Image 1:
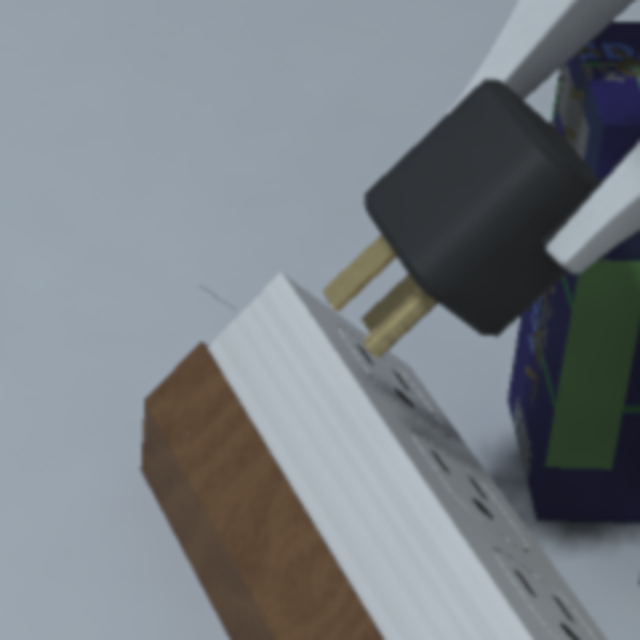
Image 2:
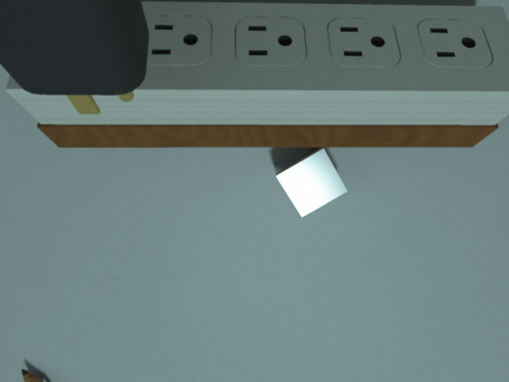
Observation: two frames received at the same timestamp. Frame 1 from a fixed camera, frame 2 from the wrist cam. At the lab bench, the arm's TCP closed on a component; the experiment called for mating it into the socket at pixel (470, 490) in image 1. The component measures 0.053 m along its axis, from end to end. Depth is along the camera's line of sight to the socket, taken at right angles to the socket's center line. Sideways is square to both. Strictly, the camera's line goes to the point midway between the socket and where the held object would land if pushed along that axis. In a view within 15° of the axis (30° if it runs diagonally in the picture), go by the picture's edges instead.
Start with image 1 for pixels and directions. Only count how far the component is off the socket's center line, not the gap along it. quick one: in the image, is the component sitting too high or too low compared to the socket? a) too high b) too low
a
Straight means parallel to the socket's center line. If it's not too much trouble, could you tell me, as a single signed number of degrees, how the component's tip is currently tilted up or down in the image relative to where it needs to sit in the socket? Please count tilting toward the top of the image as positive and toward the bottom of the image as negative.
+2°
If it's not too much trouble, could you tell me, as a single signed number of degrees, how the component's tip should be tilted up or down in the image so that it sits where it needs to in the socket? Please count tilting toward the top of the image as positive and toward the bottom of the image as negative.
-2°
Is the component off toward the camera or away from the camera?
toward the camera
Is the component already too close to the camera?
Yes
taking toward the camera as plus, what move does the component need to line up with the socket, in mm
-10.5 mm
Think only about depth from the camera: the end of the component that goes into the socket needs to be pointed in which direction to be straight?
Toward the camera
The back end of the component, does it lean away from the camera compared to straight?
No
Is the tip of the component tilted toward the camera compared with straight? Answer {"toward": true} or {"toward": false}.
{"toward": false}
